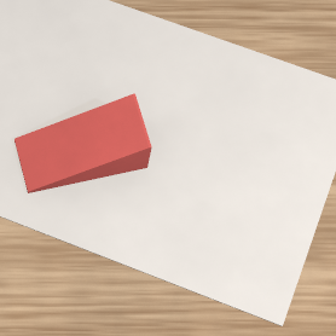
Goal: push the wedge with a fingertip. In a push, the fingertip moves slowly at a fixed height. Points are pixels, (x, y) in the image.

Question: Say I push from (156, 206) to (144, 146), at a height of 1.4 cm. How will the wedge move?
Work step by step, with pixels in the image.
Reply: In the image, it goes mostly up.
The center of mass is at (98, 143).
The push's line passes right of the center of mass.
Pushing up, right of the center of mass, turns it counterclockwise.
Answer: It slides, and turns counterclockwise by about 15° (seen from above).
